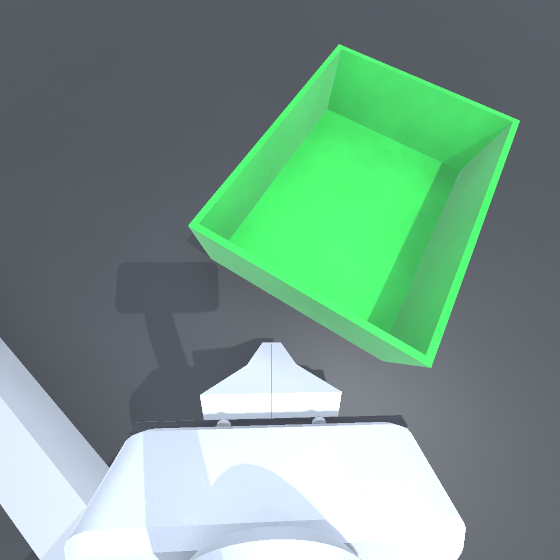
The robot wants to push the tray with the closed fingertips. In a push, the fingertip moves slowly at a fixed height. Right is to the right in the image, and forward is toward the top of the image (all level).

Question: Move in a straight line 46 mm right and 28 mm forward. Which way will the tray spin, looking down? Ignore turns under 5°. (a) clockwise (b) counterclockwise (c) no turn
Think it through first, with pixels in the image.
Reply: The push goes from (271, 347) to (341, 302).
In the image, it goes mostly right.
The center of mass is at (355, 199). Projected to the push's height, it's at (352, 204).
The push's line passes below the center of mass.
Pushing right, below the center of mass, turns it counterclockwise.
Answer: b

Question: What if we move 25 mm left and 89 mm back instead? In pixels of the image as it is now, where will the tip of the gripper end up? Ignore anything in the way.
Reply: (219, 535)
